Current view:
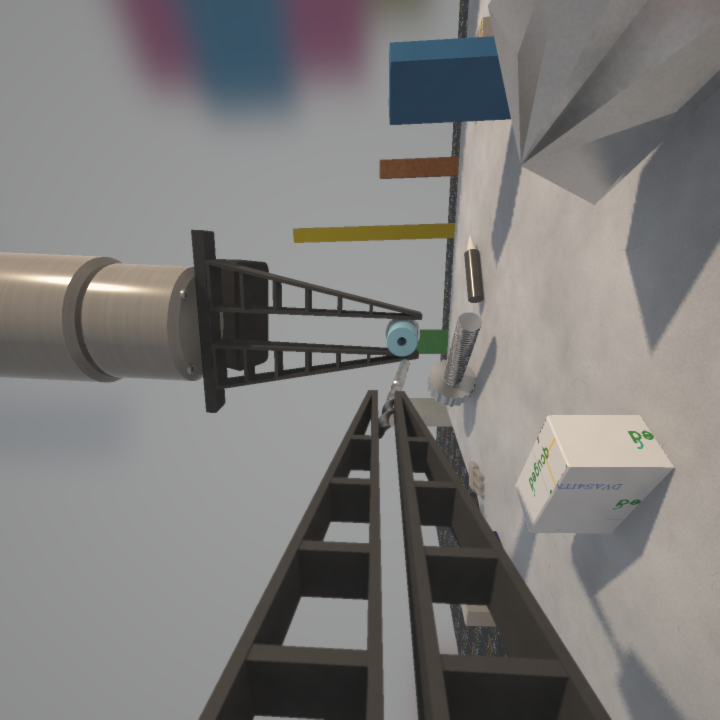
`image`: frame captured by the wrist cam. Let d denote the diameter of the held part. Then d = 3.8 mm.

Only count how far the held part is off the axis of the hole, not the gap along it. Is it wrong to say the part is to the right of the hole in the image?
No

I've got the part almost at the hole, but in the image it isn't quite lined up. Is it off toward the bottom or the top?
bottom

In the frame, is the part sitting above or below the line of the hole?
Below

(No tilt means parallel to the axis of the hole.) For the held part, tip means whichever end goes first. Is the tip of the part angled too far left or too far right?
Too far right

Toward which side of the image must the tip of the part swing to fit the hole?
Left

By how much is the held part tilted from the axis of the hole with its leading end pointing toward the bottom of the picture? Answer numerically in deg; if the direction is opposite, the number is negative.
0.1

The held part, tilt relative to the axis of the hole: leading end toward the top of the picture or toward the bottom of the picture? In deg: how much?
Down, 0.1°
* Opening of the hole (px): (401, 341)
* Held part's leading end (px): (405, 363)
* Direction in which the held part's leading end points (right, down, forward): [0.21, -0.27, 0.94]

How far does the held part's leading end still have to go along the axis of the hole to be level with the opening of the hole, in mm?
Hard to tell from nearly end-on: about 10 to 28 mm. A look from the side would help.
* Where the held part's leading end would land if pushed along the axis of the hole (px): (405, 349)
